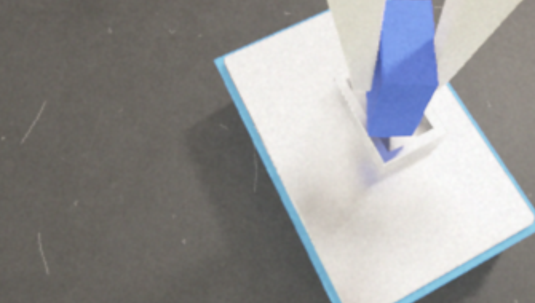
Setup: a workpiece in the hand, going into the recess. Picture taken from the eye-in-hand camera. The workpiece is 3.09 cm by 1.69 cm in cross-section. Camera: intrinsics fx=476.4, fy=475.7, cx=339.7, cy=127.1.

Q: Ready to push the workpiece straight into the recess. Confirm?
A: No. Swing the workpiece's rear end 3° left and 3° to the near side, pivoting on its bottom. Turn it 28° counterclockwise, as seen from its rear end. Then slide it straight in.
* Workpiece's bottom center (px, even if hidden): (387, 100)
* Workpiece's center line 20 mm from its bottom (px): (396, 74)
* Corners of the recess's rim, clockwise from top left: (344, 79), (389, 58), (434, 128), (387, 152)
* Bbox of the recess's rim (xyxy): [344, 58, 434, 152]
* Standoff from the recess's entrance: 3.9 mm
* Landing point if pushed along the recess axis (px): (386, 104)
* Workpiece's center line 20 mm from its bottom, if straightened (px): (393, 76)
